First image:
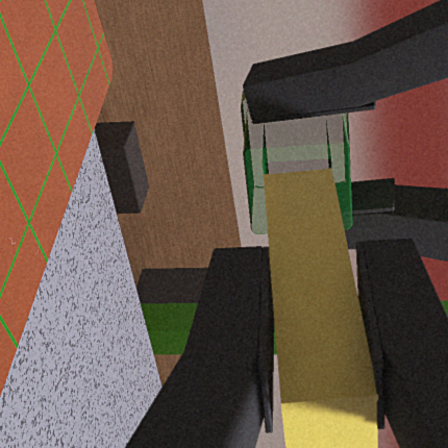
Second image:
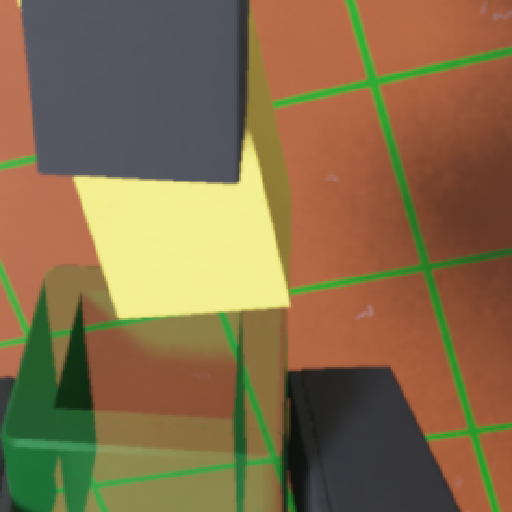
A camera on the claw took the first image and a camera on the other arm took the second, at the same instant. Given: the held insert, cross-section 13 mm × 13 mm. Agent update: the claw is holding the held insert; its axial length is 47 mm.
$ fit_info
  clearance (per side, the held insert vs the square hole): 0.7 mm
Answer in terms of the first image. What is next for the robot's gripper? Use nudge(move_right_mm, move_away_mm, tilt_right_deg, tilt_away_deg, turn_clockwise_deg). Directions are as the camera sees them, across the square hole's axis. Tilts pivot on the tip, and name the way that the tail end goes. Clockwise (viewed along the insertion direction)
nudge(0.0, 5.2, -4, -9, 0)
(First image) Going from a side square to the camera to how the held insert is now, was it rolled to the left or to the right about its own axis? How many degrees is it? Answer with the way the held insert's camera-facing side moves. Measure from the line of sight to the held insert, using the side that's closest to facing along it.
Right, 3 deg
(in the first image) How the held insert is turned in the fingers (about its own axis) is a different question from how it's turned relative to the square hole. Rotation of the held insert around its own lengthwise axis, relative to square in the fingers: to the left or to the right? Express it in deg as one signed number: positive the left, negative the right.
0
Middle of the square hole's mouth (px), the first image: (298, 190)
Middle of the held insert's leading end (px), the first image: (299, 197)
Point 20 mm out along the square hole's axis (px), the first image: (301, 249)
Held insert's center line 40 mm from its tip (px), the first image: (324, 382)
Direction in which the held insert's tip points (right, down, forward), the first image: [-0.03, -0.53, 0.85]
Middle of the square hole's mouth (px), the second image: (151, 350)
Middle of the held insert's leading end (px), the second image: (208, 253)
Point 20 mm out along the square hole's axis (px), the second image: (135, 151)
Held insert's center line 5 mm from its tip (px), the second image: (195, 204)
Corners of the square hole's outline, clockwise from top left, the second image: (80, 290), (241, 297), (232, 419), (52, 408)
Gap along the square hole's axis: 10.6 mm
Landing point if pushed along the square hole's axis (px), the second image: (213, 354)
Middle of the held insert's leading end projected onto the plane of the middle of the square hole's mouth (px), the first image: (297, 168)
